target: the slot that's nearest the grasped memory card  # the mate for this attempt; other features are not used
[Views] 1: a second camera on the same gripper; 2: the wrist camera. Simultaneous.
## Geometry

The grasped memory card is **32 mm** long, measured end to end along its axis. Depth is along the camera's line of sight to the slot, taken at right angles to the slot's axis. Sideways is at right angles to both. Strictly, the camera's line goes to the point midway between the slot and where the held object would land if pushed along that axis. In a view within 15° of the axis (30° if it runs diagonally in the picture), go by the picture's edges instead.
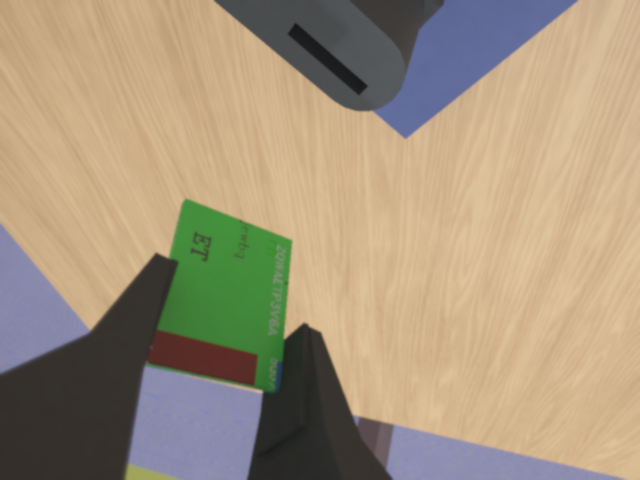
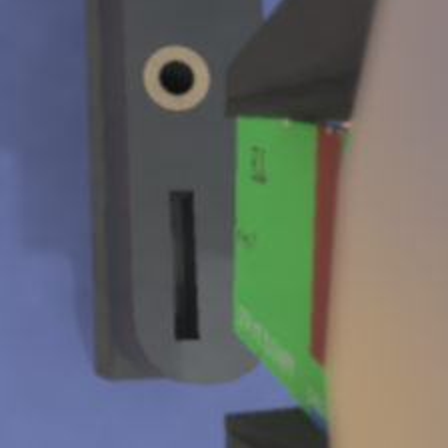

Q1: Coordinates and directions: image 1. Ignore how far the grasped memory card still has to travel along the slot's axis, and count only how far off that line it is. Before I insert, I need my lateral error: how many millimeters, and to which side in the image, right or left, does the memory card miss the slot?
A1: 0.8 mm, left
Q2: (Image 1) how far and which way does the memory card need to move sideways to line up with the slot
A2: 0.8 mm right
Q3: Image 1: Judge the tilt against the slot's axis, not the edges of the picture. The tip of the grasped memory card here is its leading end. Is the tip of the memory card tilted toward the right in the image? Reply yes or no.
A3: no
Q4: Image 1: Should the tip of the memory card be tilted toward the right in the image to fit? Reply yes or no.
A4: yes
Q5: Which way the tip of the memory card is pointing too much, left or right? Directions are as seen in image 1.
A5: It points too much to the left.
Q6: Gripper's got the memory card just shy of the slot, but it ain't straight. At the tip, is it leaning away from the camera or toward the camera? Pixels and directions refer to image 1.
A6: Toward
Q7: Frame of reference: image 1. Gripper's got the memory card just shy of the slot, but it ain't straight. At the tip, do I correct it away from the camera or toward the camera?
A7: Away
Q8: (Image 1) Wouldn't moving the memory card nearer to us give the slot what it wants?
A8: Yes
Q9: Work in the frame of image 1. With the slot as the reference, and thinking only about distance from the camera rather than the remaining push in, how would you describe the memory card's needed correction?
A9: Closer to the camera
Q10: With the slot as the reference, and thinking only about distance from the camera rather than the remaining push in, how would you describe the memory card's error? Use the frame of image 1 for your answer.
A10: Further from the camera than the target
